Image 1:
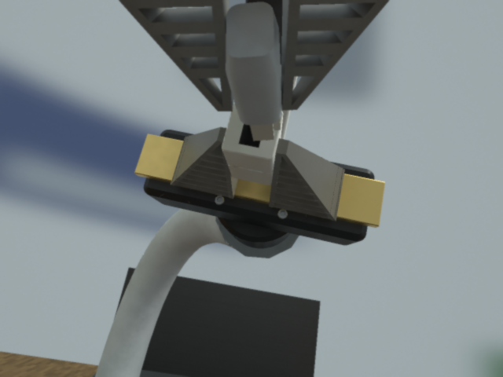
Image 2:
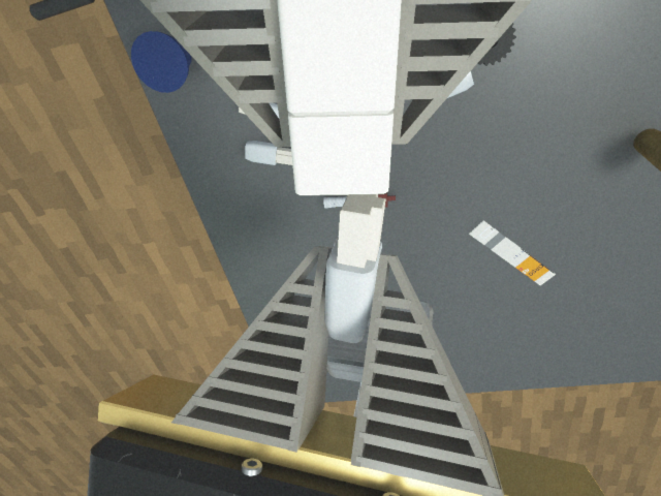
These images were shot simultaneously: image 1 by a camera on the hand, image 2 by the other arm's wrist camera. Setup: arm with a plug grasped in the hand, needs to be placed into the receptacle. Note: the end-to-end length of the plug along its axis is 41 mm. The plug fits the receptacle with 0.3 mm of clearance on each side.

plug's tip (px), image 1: (263, 124)
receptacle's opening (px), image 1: (252, 129)
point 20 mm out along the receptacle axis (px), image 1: (249, 100)
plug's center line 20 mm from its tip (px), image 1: (258, 88)
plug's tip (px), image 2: (360, 199)
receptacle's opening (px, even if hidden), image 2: (341, 171)
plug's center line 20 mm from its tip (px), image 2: (354, 267)
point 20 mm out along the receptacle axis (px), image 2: (342, 244)
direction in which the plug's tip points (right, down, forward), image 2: [0.04, -0.79, -0.61]
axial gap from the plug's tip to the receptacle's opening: 7.6 mm
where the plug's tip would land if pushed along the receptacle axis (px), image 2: (360, 169)
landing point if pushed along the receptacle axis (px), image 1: (263, 134)
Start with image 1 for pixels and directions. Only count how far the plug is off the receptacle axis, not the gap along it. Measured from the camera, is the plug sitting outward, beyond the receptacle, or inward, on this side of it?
Inward
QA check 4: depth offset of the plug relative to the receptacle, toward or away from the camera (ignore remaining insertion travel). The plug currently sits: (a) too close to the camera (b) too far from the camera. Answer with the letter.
a
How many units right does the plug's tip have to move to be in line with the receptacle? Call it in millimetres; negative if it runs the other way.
-3.8
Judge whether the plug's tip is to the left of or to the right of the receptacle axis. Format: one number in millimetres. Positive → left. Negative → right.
-3.8
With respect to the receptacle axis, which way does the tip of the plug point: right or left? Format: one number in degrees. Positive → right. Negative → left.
3
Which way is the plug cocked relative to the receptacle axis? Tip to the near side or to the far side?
near side
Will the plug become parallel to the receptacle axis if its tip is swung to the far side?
yes
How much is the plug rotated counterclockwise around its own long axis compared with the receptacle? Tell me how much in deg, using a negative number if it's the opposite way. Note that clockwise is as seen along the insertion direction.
14
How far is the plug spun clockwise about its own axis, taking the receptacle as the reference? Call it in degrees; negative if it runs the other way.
-14
